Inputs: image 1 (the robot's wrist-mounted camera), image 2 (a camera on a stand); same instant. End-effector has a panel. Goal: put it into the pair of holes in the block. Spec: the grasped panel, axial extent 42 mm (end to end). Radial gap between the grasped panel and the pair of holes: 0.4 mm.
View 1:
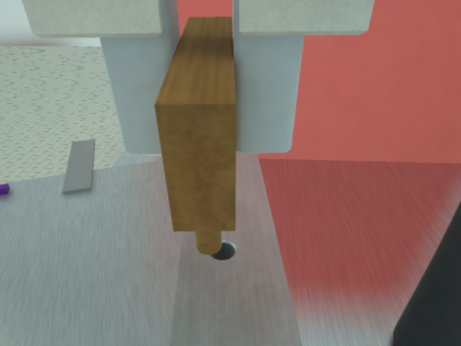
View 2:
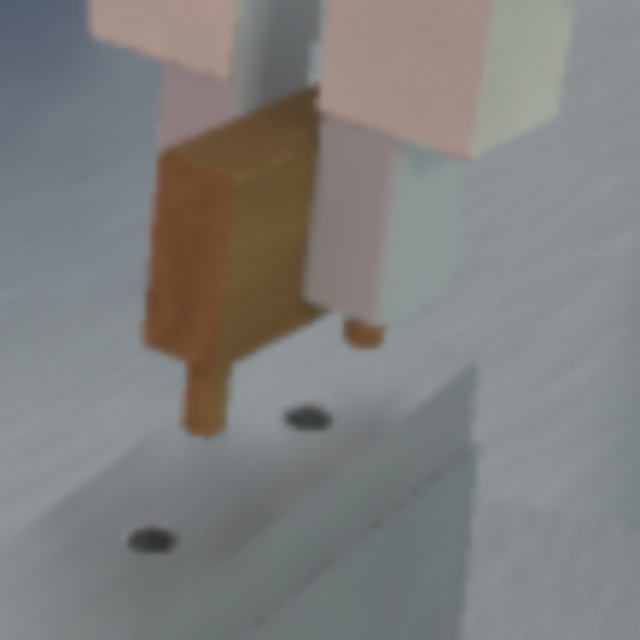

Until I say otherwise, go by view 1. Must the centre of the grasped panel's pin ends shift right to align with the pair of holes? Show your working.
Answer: Bottom at [212, 192], pair of holes at [221, 206]
Gap along the axis ≈ 11.8 mm
Pushed straight in, it lands at [213, 224]
Its miss has a component of 8.5 px left
Scale that way ≈ 3.12 px/mm
Offset = 8.5 / 3.12 = 2.7 mm
Final answer: Yes
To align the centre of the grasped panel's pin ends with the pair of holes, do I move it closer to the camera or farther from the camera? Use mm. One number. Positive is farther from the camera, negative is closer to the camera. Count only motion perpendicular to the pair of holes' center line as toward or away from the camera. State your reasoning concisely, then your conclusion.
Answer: View 1: bottom at [212, 192], pair of holes at [221, 206]
View 2: bottom at [285, 384], pair of holes at [232, 475]
Let g be the gap along the axis, d the offset away from view 1's camera, and s the offset to the right in view 1
s ≈ -2.7 mm
In view 1 it looks 4.1 mm out along the axis: 0.81 g + 0.59 d + 0.01 s = 4.1
In view 2 it looks 13.3 mm out along the axis: 0.85 g - 0.45 d + 0.28 s = 13.3
Solving: g = 11.7 mm, d = -9.1 mm
Final answer: 9.1
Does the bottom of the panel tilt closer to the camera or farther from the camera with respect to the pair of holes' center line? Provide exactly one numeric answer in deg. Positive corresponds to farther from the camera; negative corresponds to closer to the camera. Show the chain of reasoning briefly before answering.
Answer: If it were straight, the panel would be seen about 56° from end-on
It's seen about 50° from end-on
Its top leans 56 - 50 = 6° closer to the camera, so its bottom points farther from the camera
Final answer: 6
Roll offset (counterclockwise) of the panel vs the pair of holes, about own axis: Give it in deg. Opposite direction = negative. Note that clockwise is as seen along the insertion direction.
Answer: -2
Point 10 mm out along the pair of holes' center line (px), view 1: [220, 180]
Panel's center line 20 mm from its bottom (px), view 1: [209, 132]
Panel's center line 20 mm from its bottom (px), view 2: [300, 256]
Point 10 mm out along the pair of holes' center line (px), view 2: [235, 416]
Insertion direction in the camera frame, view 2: [0.00, 0.80, 0.61]
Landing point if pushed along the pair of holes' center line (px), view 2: [281, 454]
